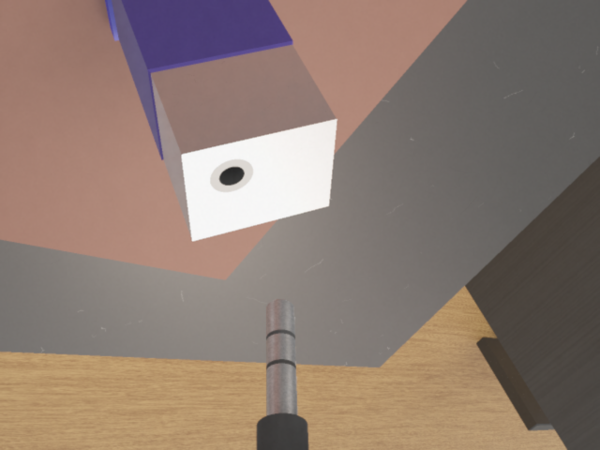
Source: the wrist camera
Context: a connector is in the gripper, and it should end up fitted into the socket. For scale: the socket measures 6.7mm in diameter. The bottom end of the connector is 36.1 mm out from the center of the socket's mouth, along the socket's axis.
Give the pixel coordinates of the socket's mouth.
(231, 176)
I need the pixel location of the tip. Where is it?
(280, 304)
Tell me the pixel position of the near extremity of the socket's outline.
(228, 167)
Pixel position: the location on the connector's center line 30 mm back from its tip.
(282, 425)
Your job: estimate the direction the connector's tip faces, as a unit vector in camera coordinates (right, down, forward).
[-0.02, -0.74, 0.67]
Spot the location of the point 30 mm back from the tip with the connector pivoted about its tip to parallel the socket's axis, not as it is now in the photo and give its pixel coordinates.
(329, 420)
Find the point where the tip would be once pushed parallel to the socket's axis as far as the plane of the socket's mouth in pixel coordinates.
(233, 194)
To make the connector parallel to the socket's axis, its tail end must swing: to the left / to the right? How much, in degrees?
Right, 18 degrees
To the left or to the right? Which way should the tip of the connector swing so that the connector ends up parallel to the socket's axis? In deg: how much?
Left, 18 degrees
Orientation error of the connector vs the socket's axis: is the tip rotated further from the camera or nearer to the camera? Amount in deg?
Further, 7 degrees
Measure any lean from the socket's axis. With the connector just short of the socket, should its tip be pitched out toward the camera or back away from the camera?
Out toward the camera
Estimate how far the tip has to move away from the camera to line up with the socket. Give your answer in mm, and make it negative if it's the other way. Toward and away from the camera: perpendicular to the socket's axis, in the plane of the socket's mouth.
-6.6
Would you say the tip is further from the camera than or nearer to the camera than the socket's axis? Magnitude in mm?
Further, 6.6 mm
